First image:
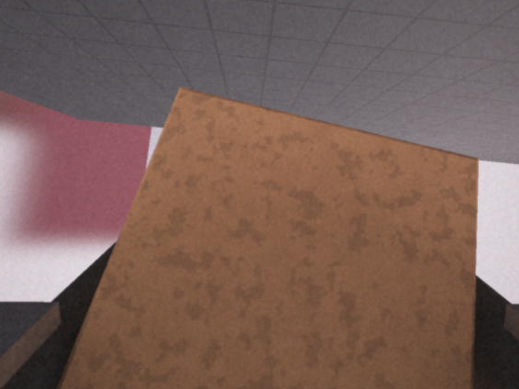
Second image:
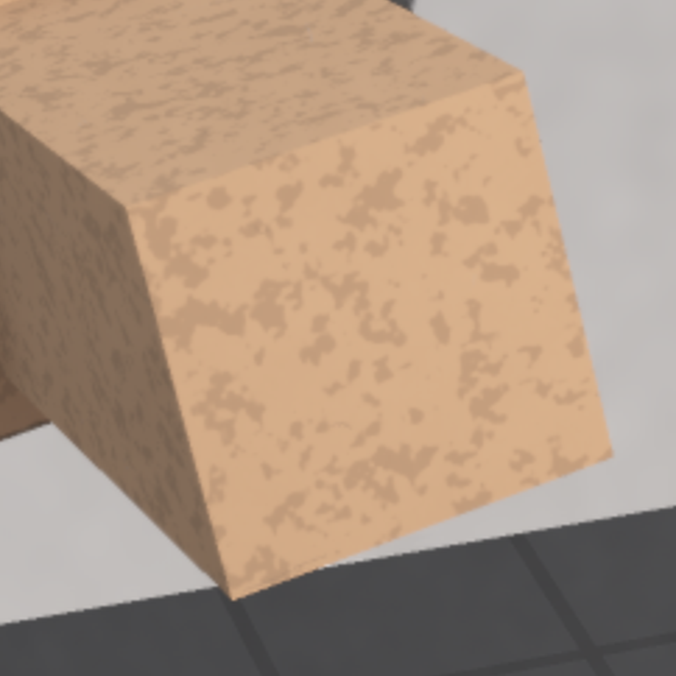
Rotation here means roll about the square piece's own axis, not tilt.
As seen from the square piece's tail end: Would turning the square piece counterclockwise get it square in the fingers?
yes
